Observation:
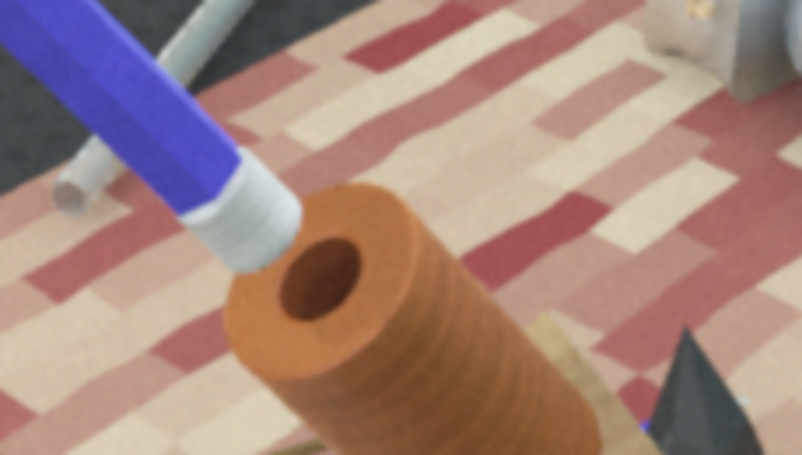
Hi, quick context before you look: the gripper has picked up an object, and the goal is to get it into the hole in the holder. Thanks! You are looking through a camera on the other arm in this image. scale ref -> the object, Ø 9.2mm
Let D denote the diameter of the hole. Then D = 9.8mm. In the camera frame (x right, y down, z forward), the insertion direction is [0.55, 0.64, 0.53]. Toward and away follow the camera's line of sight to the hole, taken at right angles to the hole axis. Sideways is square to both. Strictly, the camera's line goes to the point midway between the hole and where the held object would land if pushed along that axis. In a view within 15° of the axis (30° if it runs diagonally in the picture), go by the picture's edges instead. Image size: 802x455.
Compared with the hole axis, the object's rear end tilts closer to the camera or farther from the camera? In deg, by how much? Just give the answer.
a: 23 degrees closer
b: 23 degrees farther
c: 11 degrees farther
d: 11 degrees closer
c
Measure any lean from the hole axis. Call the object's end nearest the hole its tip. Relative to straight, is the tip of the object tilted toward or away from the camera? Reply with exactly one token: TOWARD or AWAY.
TOWARD
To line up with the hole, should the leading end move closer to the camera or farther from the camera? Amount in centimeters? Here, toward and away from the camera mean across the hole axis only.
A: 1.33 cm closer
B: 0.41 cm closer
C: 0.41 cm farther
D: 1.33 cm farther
C
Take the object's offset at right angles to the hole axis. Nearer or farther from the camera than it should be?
nearer
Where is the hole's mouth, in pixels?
(317, 276)
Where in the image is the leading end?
(269, 241)
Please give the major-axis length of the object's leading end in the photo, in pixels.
76 px
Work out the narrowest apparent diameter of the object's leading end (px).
37 px
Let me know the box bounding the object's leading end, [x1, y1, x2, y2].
[240, 211, 299, 271]
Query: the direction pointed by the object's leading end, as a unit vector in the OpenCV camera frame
[0.63, 0.69, 0.36]
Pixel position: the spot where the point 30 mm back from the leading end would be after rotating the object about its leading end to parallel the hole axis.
(86, 56)
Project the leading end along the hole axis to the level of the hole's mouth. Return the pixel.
(330, 303)
